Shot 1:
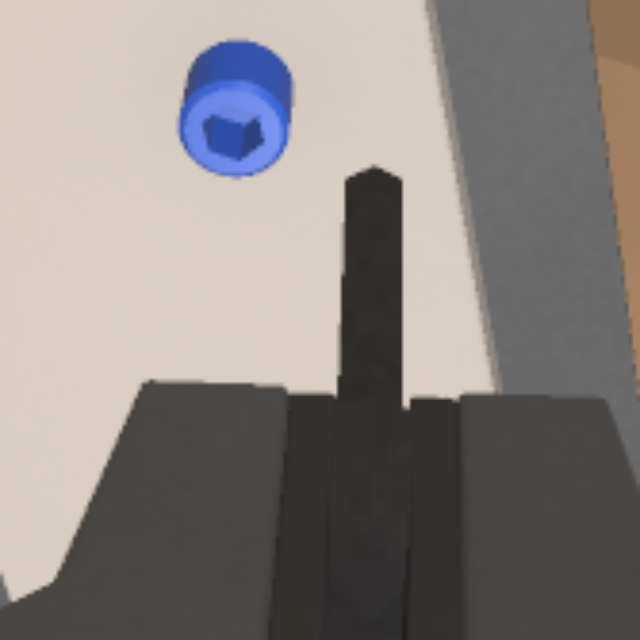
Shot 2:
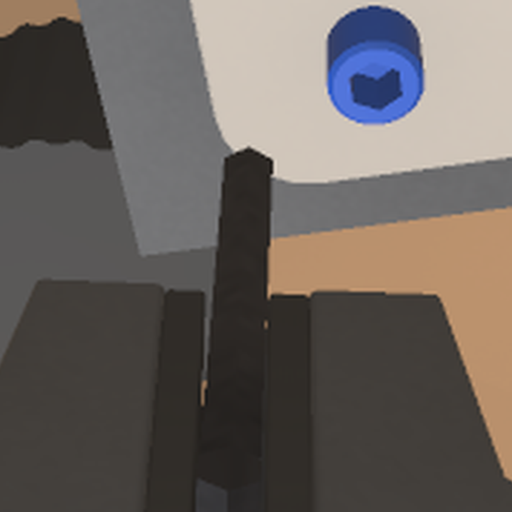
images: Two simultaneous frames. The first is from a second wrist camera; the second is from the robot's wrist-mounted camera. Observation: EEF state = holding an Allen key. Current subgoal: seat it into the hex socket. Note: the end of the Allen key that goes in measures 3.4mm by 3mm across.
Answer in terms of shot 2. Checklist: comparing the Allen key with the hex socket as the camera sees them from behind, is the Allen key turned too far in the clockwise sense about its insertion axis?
Yes
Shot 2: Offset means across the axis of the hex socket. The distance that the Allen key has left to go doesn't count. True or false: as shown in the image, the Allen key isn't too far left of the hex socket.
False
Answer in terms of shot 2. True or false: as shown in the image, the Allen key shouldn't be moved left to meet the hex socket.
True
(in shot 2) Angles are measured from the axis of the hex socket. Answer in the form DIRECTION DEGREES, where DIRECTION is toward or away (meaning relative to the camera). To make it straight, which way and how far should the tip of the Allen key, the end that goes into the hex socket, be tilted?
toward 3
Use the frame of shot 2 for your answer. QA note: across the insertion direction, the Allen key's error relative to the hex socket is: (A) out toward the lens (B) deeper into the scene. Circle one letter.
B
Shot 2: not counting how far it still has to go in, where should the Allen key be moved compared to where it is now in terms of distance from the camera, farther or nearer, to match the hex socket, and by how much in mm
nearer, 0.9 mm
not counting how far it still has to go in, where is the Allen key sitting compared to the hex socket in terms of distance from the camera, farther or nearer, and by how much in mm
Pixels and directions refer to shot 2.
farther, 0.9 mm
